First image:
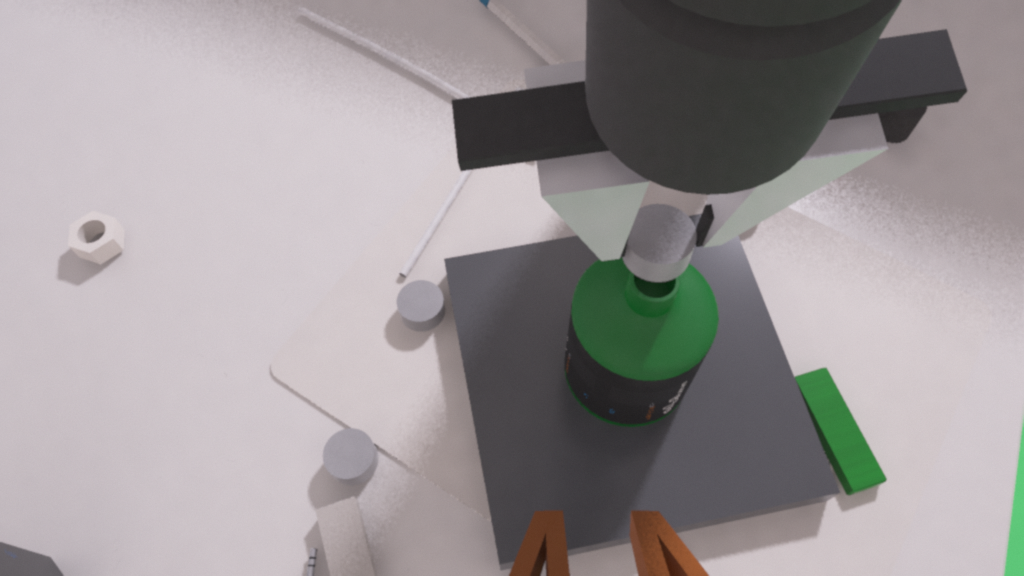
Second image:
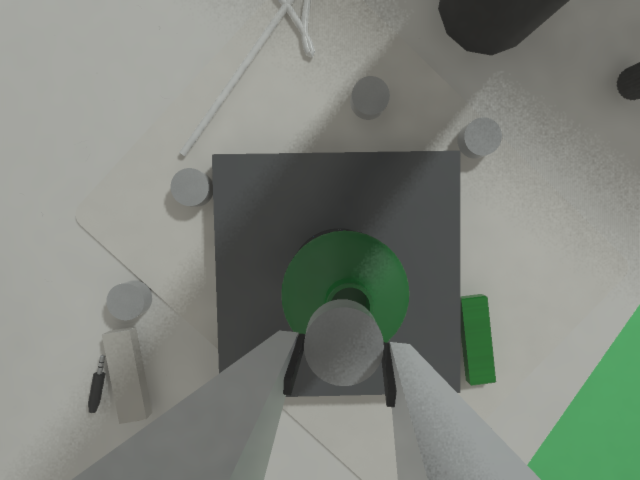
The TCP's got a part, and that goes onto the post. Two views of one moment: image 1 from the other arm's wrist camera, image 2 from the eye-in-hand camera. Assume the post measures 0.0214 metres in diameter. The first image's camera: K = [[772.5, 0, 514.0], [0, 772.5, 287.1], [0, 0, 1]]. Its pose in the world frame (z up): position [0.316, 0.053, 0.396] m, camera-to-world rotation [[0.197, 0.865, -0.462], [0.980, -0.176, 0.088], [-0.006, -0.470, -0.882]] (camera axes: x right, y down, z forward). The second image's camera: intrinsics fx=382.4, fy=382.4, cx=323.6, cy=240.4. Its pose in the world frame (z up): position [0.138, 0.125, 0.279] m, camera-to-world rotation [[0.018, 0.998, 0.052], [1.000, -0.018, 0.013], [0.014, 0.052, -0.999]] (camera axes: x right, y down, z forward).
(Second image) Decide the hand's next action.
Shift the part 5.2 mm right and 3.3 mm toward the top of the picture. Then push it straight on.
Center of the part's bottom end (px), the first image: [655, 252]
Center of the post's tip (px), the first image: [654, 279]
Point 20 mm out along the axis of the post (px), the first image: [662, 255]
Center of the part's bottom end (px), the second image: [342, 334]
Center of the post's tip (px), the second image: [350, 307]
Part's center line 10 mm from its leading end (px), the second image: [343, 343]
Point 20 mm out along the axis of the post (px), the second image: [354, 319]
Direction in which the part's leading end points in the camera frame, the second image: [0.01, -0.05, 1.00]
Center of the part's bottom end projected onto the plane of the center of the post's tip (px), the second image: [338, 315]
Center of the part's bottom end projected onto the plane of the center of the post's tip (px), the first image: [644, 288]

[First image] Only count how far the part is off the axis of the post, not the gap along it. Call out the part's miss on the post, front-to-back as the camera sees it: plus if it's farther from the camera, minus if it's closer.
-5.5 mm

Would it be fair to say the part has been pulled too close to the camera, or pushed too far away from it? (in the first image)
pulled
